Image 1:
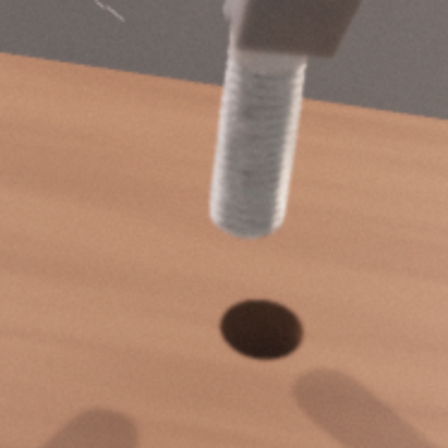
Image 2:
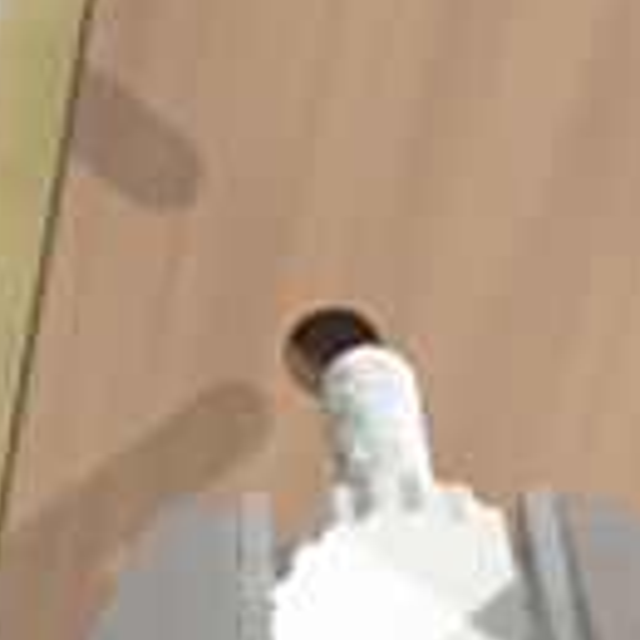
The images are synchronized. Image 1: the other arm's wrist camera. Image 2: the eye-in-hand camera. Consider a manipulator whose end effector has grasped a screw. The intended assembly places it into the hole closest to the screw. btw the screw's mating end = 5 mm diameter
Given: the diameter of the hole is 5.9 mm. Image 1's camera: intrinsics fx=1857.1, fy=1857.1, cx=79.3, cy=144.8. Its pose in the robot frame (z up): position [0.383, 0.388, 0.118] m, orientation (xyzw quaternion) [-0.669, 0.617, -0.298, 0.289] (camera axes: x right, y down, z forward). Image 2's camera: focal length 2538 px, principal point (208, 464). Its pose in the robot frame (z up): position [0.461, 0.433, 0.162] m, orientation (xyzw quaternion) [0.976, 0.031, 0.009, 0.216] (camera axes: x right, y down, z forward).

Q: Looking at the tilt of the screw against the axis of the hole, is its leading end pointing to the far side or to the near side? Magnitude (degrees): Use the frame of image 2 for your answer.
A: 0°
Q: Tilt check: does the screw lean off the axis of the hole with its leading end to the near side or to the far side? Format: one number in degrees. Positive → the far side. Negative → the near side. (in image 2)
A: 0
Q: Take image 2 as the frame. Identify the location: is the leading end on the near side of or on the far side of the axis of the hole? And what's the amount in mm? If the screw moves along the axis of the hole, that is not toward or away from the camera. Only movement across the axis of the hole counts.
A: near side, 1.7 mm
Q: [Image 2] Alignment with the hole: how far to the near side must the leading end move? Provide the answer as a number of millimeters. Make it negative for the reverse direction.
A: -1.7
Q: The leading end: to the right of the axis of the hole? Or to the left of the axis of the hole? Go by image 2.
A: right
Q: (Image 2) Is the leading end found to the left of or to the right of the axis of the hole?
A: right
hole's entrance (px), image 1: (261, 329)
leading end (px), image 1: (246, 215)
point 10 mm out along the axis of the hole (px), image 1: (278, 224)
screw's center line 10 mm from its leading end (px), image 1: (261, 100)
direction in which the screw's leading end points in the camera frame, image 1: [-0.04, 0.75, 0.66]
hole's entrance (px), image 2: (333, 354)
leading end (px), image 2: (368, 386)
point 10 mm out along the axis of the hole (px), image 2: (342, 423)
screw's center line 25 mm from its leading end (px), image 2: (397, 599)
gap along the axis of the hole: 9.4 mm
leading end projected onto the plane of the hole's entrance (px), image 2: (358, 323)
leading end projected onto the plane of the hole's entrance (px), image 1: (232, 313)
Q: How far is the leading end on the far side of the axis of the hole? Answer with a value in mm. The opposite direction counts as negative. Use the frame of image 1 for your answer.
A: 1.1
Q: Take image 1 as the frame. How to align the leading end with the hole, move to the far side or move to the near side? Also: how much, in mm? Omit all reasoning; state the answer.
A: near side, 1.1 mm
